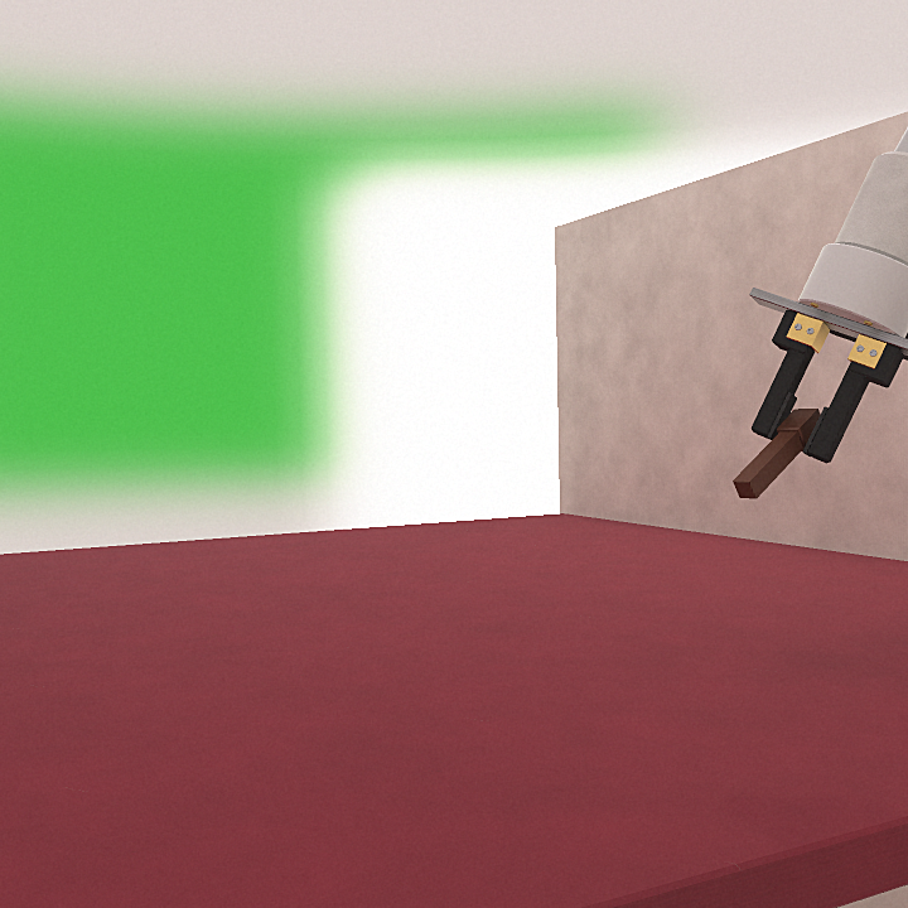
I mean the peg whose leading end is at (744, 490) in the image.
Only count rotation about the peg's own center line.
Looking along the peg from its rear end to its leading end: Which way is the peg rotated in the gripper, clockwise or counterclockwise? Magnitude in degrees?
clockwise, 28°

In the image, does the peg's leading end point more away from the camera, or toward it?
toward
